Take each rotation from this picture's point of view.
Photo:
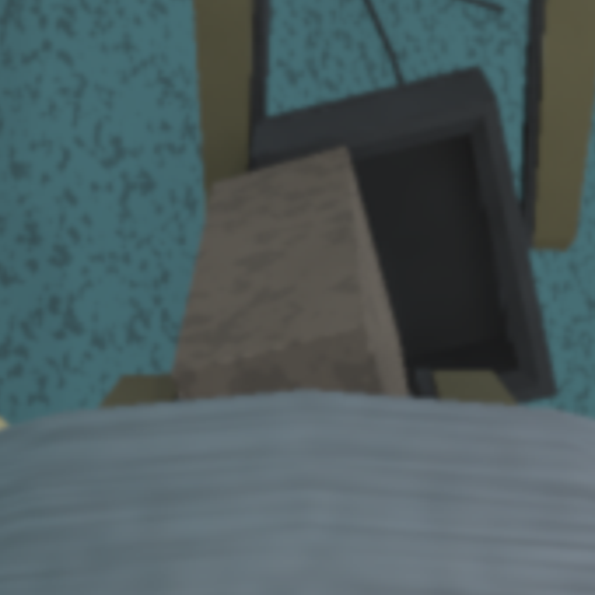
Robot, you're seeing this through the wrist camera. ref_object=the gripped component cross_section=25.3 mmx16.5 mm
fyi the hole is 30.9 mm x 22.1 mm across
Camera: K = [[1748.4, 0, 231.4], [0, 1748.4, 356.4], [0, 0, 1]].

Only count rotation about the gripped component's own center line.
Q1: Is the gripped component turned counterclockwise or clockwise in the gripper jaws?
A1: Counterclockwise
